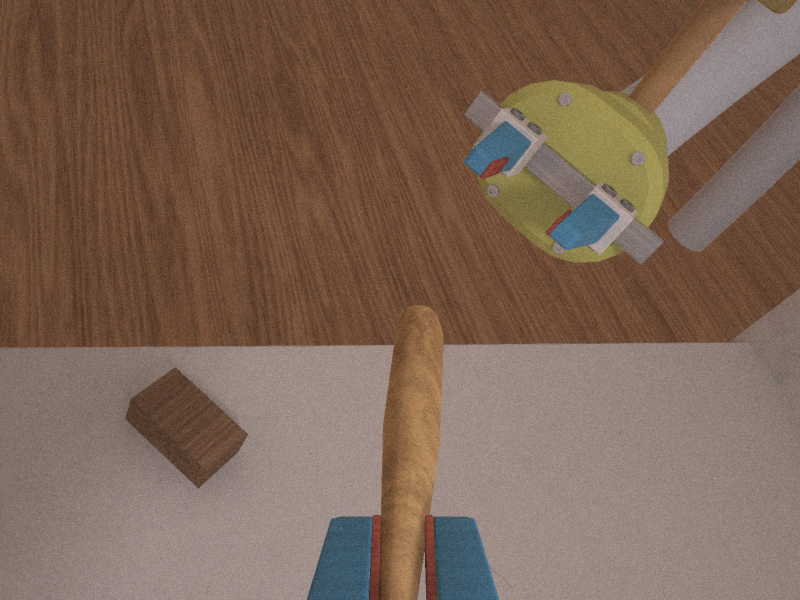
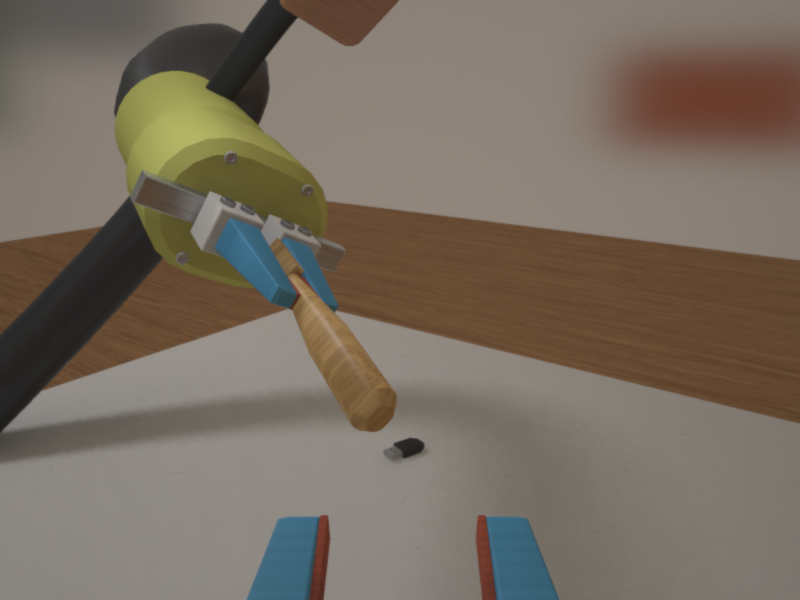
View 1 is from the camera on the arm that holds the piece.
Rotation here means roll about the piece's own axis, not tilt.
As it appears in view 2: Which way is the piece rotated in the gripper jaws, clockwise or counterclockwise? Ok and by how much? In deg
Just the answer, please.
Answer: Clockwise, 16.9°
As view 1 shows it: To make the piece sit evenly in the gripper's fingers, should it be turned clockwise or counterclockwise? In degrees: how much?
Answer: Clockwise, 16.9°
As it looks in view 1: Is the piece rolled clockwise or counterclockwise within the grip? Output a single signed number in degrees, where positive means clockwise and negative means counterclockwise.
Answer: -16.9
